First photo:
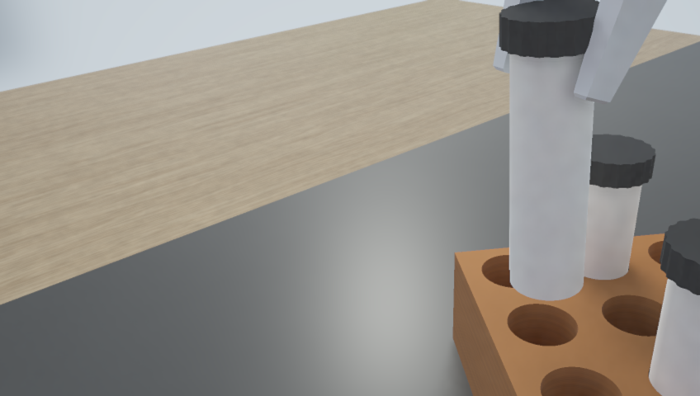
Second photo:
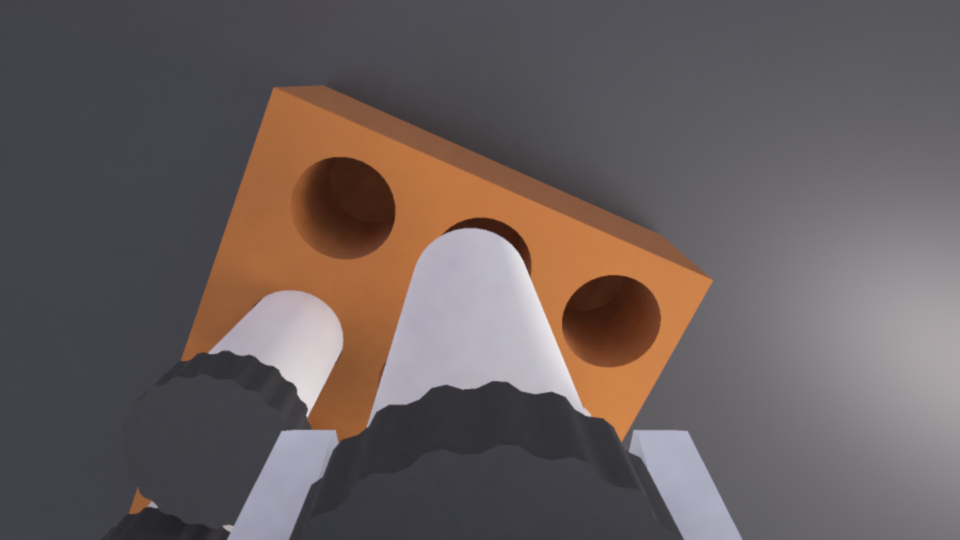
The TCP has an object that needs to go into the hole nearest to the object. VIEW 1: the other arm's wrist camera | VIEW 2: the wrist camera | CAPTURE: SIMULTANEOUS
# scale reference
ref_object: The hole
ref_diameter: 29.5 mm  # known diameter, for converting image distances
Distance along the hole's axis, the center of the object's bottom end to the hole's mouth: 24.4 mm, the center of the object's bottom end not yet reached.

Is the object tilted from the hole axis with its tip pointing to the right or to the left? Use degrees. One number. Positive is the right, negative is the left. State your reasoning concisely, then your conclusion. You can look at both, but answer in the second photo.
Tip at (470, 284)
50 mm back along its center line: (473, 361)
If it were straight, that would be at (465, 374)
The difference has a component of 7.8 px to the right
At about 5.76 px/mm, that's 7.8 / 5.76 = 1.4 mm
Its rear end leans asin(1.4 / 50) = 2° that way, so its tip points to the left
Answer: -2
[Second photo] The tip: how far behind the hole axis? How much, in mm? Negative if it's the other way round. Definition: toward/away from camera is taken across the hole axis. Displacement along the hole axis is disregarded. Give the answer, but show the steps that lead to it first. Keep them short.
The second photo: tip at (470, 284), hole at (480, 267)
The first photo: tip at (546, 281), hole at (542, 323)
Let g be the gap along the axis, d the offset away from the second photo's camera, and s the offset to the right in the second photo
s ≈ -2.8 mm
In the second photo it looks 4.2 mm out along the axis: 0.29 g + 0.96 d + 0.03 s = 4.2
In the first photo it looks 17.1 mm out along the axis: 0.8 g + 0.42 d + 0.42 s = 17.1
Solving: g = 24.4 mm, d = -2.9 mm
Answer: -2.9
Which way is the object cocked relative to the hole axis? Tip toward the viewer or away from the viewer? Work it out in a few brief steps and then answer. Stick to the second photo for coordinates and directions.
If it were straight, the object would be seen about 18° from end-on
It's seen about 15° from end-on
Its rear end leans 18 - 15 = 3° toward the viewer, so its tip points away from the viewer
Answer: Away
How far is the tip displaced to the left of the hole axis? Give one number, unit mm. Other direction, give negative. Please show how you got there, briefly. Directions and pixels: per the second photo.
Tip at (470, 284), hole at (480, 267)
Gap along the axis ≈ 24.4 mm
Pushed straight in, it lands at (471, 257)
Its miss has a component of 9.6 px to the left
Scale that way ≈ 3.46 px/mm
Offset = 9.6 / 3.46 = 2.8 mm
Answer: 2.8
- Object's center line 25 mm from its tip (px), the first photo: (547, 228)
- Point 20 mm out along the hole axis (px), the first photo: (545, 285)
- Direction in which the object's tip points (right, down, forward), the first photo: [0.11, 0.89, 0.45]
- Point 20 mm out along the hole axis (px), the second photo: (480, 289)
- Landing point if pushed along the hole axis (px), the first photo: (541, 329)
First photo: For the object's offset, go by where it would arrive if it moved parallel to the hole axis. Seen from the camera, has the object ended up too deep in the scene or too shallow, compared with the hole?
Too shallow
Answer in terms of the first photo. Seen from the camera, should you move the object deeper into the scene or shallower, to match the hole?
Deeper
